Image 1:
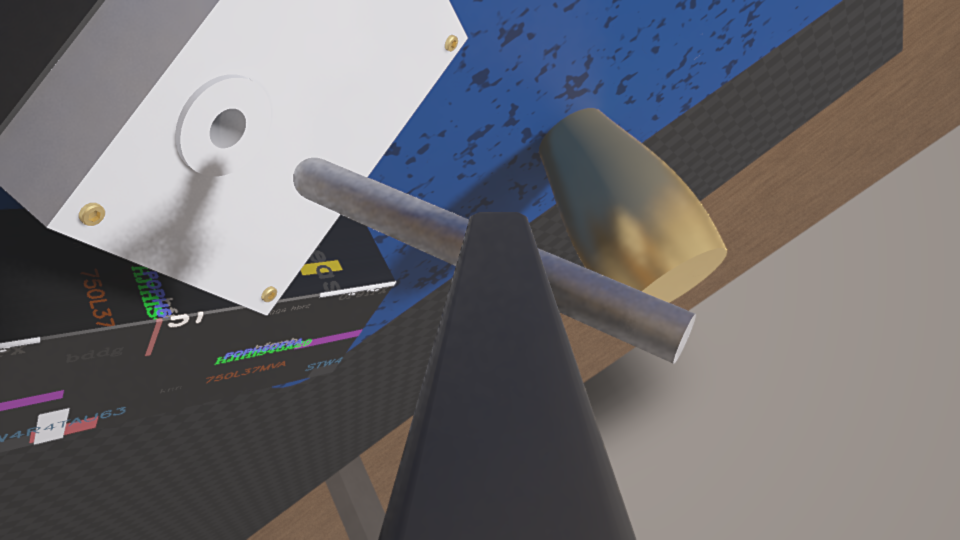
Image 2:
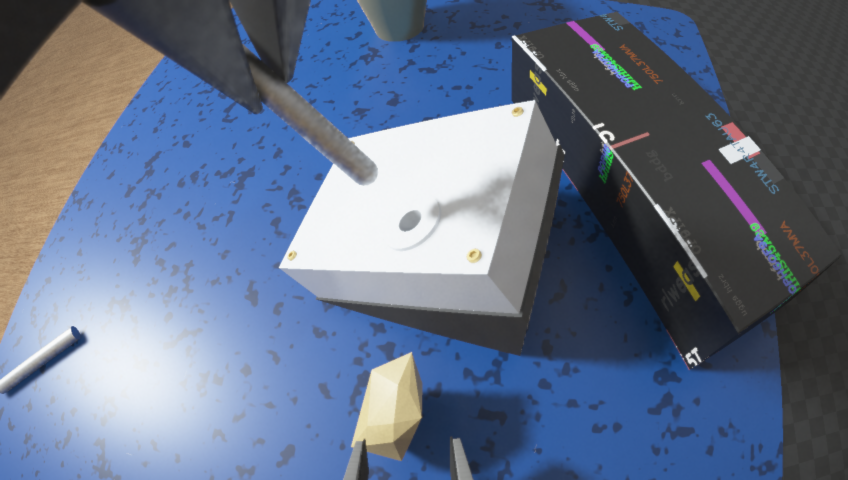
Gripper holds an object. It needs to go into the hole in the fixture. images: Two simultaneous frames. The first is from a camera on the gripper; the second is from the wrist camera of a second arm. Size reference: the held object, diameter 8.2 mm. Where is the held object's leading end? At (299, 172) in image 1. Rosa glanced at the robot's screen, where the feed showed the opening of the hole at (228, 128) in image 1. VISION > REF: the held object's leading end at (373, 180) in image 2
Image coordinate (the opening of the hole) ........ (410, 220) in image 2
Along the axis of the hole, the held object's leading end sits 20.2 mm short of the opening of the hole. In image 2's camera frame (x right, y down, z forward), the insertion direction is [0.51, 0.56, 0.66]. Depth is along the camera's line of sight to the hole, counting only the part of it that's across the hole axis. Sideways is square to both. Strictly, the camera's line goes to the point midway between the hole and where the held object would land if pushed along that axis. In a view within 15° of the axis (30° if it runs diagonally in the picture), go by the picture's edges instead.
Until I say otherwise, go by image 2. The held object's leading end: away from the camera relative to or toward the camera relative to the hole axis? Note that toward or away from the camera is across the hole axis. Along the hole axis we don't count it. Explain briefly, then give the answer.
Image 2: tip at (373, 180), hole at (410, 220)
Image 1: tip at (299, 172), hole at (228, 128)
Let g be the gap along the axis, d the offset away from image 2's camera, and s the offset to the right in image 2
s ≈ 0.1 mm
In image 2 it looks 16.4 mm out along the axis: 0.78 g + 0.62 d = 16.4
In image 1 it looks -0.6 mm across the axis (down is positive): -0.76 d + 0.65 s = -0.6
Solving: g = 20.3 mm, d = 0.9 mm
Answer: Away
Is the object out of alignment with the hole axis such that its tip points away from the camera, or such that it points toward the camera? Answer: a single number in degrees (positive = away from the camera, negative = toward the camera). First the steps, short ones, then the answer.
If it were straight, the object would be seen about 58° from end-on
It's seen about 65° from end-on
Its back end leans 65 - 58 = 7° away from the camera, so its tip points toward the camera
Answer: -7
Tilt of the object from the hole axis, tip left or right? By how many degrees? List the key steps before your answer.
Tip at (373, 180)
30 mm back along its center line: (300, 115)
If it were straight, that would be at (310, 110)
The difference has a component of 11.1 px left
At about 3.7 px/mm, that's 11.1 / 3.7 = 3.0 mm
Its back end leans asin(3.0 / 30) = 6° that way, so its tip points right
Answer: Right, 6 degrees
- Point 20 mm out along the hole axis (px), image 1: (295, 173)
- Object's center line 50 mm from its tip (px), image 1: (525, 270)
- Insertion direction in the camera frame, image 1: [-0.77, -0.50, 0.38]
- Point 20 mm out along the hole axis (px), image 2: (374, 181)
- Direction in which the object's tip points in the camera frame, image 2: [0.62, 0.54, 0.57]
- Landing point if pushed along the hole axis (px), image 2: (409, 219)
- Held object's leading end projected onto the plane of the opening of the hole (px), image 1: (232, 127)
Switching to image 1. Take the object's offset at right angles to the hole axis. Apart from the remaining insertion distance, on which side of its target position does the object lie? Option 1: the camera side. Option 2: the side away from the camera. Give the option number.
2
